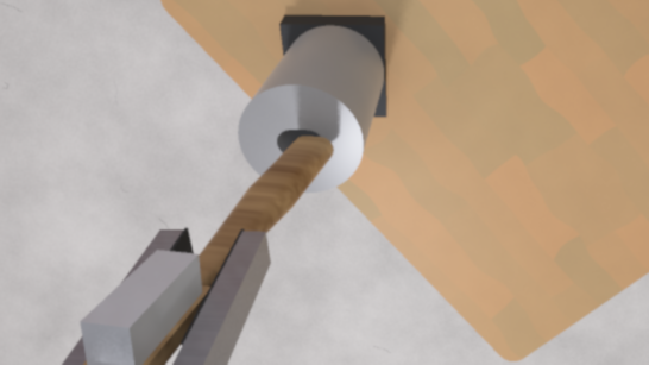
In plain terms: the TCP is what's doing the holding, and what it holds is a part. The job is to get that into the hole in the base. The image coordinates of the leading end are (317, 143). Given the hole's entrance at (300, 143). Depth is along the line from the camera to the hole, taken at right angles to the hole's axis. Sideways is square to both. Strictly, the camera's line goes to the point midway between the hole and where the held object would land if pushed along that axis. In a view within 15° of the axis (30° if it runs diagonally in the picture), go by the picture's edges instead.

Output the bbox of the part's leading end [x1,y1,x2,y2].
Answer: [306, 136, 329, 150]
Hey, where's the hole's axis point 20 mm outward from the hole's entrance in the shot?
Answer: (283, 176)
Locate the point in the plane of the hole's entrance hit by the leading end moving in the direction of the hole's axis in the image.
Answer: (318, 141)
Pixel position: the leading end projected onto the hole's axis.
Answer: (299, 145)
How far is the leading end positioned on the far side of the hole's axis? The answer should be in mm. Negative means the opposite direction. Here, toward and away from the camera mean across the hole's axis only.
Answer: -4
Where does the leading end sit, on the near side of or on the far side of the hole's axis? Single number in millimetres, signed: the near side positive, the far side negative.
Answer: 4
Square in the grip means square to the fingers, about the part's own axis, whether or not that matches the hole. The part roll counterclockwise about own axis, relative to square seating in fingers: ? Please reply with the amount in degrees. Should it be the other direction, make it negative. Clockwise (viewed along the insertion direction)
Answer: -1
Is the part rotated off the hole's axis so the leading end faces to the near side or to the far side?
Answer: Far side
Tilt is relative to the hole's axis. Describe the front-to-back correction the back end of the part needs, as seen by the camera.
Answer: Leaning away from the camera
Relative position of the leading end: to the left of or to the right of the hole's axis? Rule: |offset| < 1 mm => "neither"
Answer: Right
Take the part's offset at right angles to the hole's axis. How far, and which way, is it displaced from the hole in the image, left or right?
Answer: 6 mm right
